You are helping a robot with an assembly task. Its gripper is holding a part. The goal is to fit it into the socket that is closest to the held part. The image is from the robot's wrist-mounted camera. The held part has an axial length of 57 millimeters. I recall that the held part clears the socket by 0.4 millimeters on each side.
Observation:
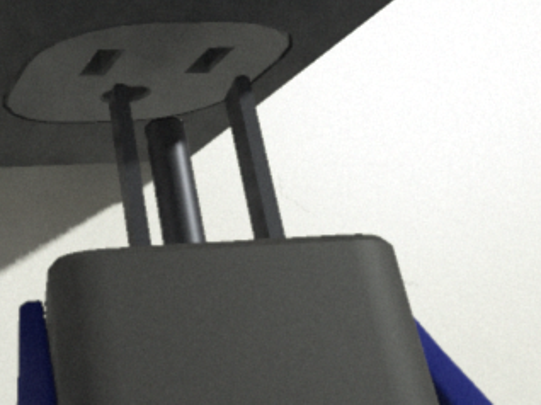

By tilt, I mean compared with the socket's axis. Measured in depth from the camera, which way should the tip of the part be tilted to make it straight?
Toward the camera

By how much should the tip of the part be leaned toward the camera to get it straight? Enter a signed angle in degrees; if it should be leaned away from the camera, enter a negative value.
2°

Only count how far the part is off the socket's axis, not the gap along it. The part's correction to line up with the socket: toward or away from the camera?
Away

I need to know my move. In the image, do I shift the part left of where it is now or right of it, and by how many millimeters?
Left of it, 3 mm

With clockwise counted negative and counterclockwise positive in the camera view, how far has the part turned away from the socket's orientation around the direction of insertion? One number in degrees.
+13°

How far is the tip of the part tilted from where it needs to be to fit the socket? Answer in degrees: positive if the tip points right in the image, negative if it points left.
+2°

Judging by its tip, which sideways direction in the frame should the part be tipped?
Left

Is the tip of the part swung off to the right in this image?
Yes.
